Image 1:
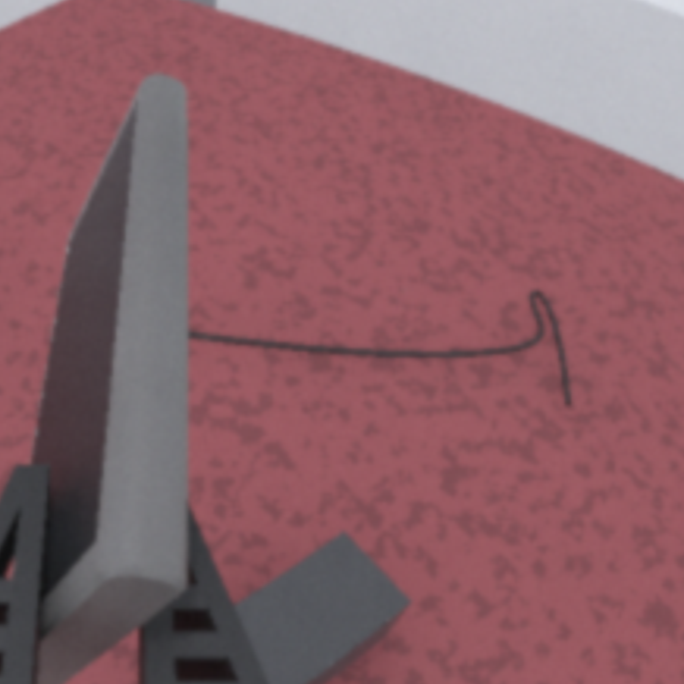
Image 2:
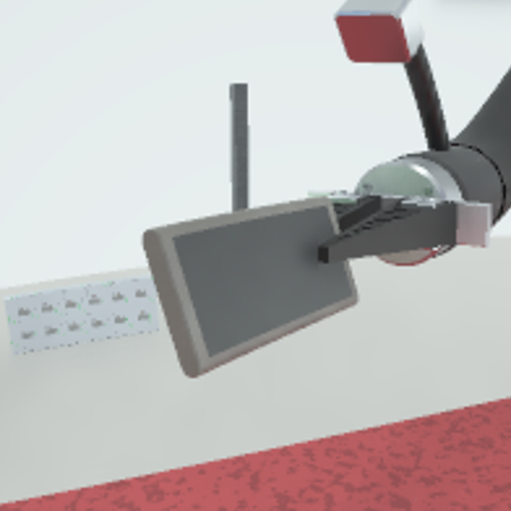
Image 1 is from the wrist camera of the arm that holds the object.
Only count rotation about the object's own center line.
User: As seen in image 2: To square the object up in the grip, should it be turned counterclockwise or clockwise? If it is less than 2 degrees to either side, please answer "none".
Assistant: Clockwise
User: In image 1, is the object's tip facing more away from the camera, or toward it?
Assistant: Away
